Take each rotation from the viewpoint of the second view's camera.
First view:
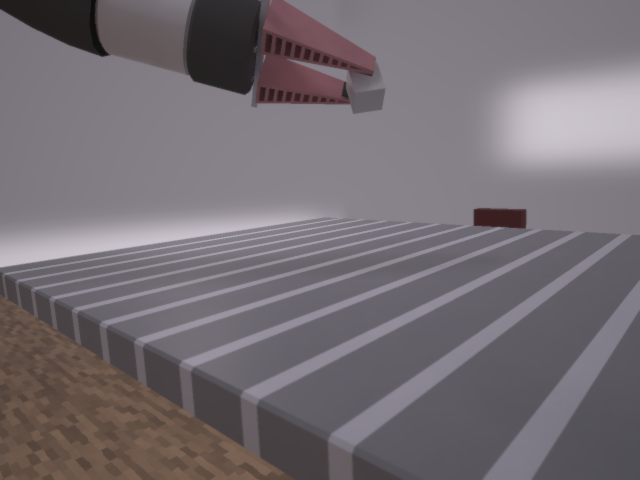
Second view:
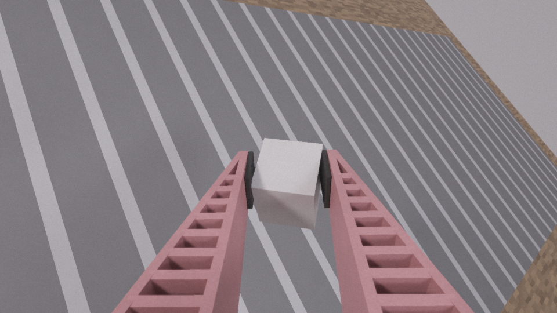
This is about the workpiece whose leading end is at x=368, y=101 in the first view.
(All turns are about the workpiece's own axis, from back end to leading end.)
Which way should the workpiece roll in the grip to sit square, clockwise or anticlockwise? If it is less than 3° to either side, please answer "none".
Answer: anticlockwise
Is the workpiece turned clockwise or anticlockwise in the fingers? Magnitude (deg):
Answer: clockwise, 11°
